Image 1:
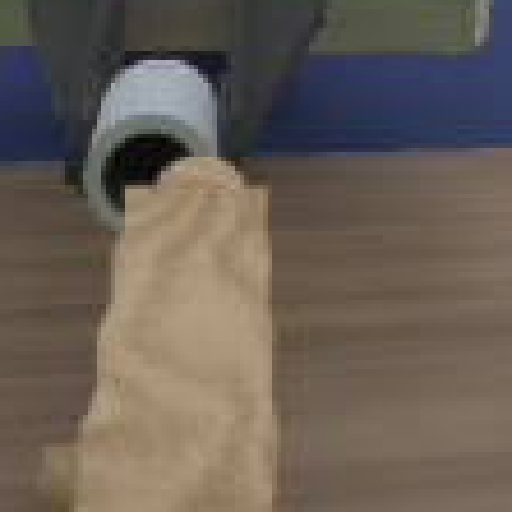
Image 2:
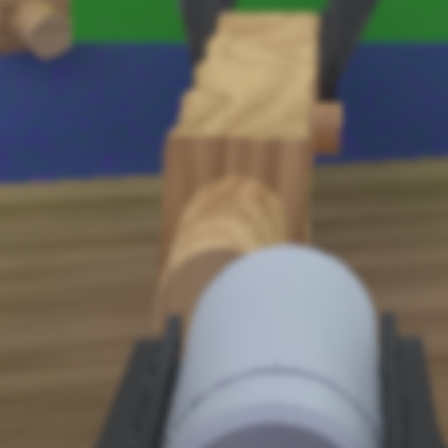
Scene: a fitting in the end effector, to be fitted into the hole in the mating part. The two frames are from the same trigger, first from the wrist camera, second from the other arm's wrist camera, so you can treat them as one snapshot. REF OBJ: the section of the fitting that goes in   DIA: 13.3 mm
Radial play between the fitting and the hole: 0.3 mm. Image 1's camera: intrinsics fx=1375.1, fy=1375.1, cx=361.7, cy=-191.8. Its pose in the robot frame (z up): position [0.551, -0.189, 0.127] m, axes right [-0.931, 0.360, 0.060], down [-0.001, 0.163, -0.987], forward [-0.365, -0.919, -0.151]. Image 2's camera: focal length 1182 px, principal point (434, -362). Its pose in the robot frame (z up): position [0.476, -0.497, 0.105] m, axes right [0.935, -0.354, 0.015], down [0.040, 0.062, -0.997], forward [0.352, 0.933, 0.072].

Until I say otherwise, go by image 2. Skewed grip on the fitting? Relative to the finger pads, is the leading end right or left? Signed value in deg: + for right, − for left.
0
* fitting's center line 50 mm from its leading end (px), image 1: (185, 415)
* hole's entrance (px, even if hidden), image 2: (283, 342)
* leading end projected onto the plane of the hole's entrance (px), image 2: (209, 346)
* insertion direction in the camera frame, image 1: [-0.09, -0.12, 0.99]
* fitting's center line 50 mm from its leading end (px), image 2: (251, 151)
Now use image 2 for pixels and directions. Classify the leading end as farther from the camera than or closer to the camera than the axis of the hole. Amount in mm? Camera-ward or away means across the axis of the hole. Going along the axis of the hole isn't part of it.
farther, 1 mm
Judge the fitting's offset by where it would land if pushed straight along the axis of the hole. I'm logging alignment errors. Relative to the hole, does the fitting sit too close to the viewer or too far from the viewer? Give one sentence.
It sits too far from the viewer.
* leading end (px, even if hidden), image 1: (200, 198)
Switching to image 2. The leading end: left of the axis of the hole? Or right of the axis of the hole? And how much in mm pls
left, 7 mm
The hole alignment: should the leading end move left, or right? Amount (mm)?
right, 7 mm
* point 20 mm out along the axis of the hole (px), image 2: (291, 248)
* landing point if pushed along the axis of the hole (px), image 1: (201, 179)
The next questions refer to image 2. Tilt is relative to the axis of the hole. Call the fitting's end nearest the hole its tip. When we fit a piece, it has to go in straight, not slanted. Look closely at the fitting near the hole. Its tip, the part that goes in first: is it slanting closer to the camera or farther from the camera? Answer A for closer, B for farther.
A
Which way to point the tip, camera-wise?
Away from the camera.
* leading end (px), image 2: (216, 309)
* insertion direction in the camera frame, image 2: [0.08, -0.04, -1.00]
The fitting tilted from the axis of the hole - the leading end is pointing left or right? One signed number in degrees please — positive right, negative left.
0
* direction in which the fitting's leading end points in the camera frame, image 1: [-0.09, -0.18, 0.98]
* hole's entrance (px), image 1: (150, 177)
